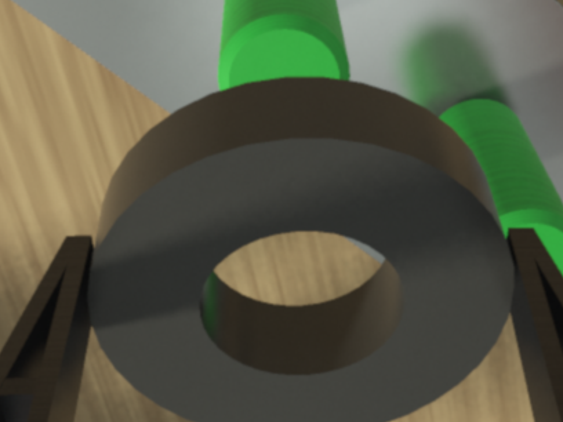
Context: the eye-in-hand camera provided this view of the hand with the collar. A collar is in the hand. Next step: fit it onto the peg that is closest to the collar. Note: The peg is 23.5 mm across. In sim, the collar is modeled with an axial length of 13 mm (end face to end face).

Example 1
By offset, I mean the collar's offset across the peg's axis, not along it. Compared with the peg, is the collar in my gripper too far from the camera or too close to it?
It's too far from the camera.
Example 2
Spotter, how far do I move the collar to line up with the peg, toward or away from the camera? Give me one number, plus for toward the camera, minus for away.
+1.7 mm
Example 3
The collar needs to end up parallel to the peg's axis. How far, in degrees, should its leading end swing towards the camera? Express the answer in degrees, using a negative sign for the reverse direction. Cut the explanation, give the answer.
-9
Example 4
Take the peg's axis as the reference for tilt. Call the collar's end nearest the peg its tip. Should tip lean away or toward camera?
away
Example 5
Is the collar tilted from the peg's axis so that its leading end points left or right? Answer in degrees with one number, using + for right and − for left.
0
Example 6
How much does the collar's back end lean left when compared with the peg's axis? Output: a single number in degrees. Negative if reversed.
0
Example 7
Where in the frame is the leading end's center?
(297, 239)
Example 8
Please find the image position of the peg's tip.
(284, 81)
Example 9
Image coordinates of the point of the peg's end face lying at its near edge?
(281, 29)
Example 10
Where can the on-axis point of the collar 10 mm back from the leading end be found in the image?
(301, 293)
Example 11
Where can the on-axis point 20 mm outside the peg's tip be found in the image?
(287, 133)
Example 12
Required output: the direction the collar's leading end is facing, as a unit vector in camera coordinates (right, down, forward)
[-0.04, -0.60, 0.80]
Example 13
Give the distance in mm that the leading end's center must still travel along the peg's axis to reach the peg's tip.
47.2 mm
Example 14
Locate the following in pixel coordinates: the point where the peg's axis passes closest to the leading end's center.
(292, 228)
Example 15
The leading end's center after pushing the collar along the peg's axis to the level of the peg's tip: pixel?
(288, 89)
